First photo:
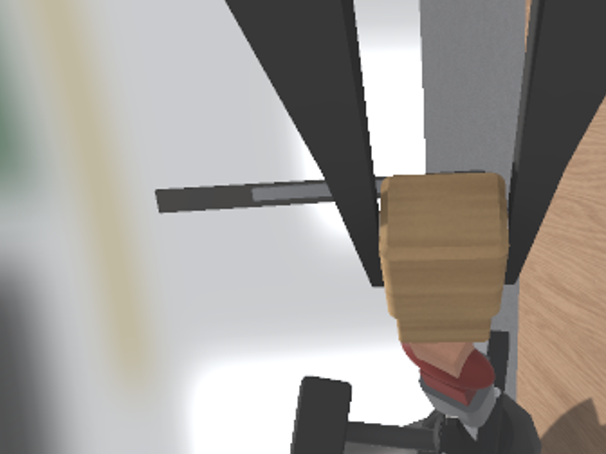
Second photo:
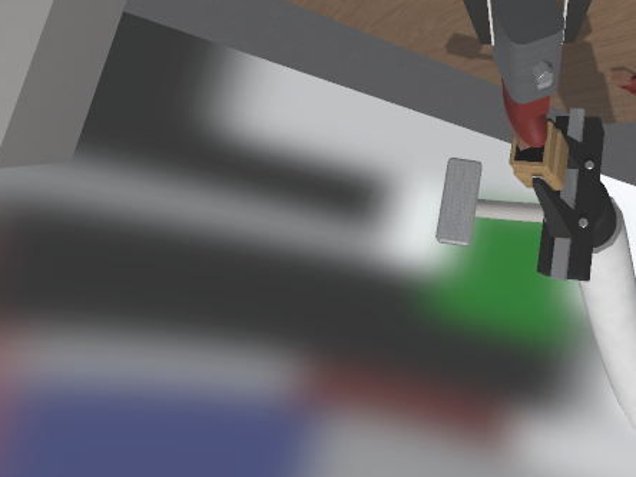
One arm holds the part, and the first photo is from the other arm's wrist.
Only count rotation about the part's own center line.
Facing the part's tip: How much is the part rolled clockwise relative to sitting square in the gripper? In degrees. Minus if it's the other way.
21

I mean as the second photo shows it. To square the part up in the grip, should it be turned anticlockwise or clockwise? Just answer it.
clockwise
